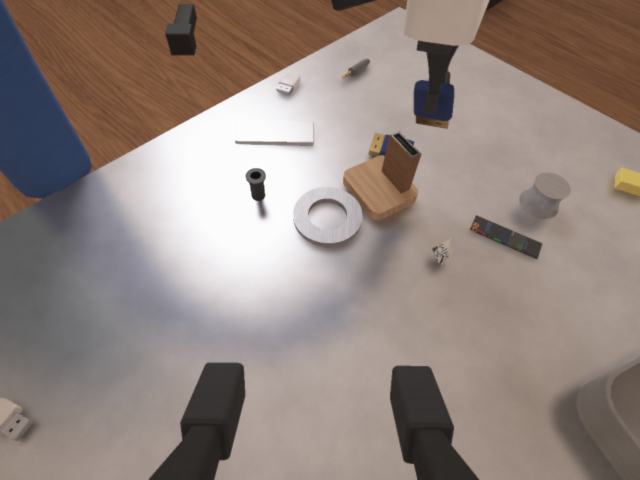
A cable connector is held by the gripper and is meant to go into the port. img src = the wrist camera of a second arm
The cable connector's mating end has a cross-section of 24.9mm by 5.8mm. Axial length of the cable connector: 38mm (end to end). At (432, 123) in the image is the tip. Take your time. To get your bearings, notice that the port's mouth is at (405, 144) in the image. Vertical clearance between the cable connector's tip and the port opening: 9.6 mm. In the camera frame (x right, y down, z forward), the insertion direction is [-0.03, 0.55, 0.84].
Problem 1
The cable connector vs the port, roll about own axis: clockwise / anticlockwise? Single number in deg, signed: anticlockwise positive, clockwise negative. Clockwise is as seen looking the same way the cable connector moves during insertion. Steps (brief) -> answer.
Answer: Across its tip, its midline runs from (416, 120) to (448, 126)
Matched to the port, that would run from (422, 114) to (442, 133)
So it's rolled about 36° anticlockwise
Answer: 36
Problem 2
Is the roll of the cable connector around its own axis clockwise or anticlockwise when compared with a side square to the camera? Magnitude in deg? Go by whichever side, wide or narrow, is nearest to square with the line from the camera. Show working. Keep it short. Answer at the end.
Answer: Across its tip, its midline runs from (416, 120) to (448, 126)
Square to the camera, that would run from (415, 123) to (449, 123)
So it's rolled about 14° clockwise
Answer: 14° clockwise
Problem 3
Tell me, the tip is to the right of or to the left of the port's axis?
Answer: Right
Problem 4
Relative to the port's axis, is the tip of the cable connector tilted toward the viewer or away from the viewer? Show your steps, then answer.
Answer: Tip at (432, 123)
10 mm back along its center line: (432, 114)
If it were straight, that would be at (435, 113)
The difference has a component of 1.7 px toward the viewer
At about 0.87 px/mm, that's 1.7 / 0.87 = 2.0 mm
Its upper end leans asin(2.0 / 10) = 12° that way, so its tip points away from the viewer
Answer: Away
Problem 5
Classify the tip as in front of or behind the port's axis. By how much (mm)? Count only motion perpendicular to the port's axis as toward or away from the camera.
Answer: 18.9 mm behind
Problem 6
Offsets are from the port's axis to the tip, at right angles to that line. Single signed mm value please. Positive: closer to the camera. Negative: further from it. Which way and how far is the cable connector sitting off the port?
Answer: -18.9
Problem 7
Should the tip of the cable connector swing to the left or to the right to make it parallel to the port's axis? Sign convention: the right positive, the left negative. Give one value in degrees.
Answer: -11
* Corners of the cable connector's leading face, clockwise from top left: (417, 117), (449, 123), (447, 129), (415, 123)
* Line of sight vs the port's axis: 48°
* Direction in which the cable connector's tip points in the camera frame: [0.21, 0.43, 0.88]
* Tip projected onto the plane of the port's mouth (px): (429, 133)
